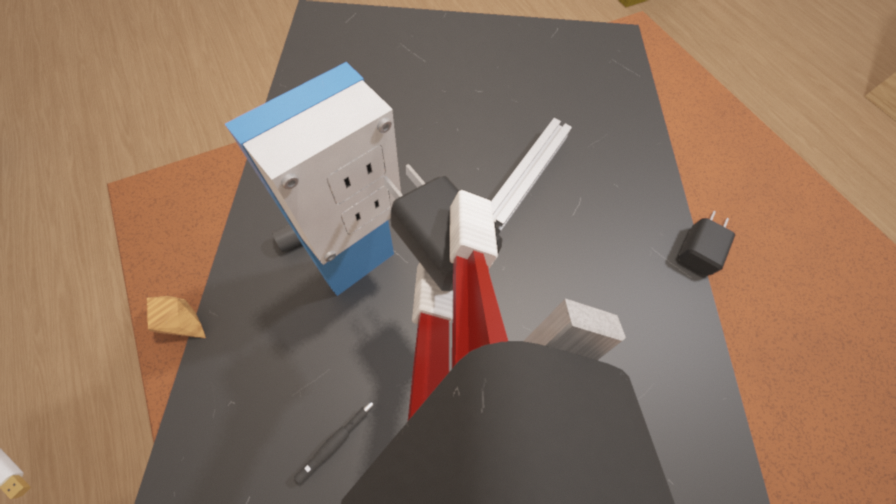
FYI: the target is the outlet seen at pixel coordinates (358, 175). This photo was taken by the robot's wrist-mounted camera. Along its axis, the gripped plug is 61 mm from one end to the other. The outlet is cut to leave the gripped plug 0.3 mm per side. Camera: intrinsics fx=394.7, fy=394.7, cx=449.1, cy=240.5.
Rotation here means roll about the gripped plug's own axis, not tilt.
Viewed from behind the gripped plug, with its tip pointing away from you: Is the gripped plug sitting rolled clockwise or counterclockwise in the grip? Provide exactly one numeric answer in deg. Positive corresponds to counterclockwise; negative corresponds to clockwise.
25
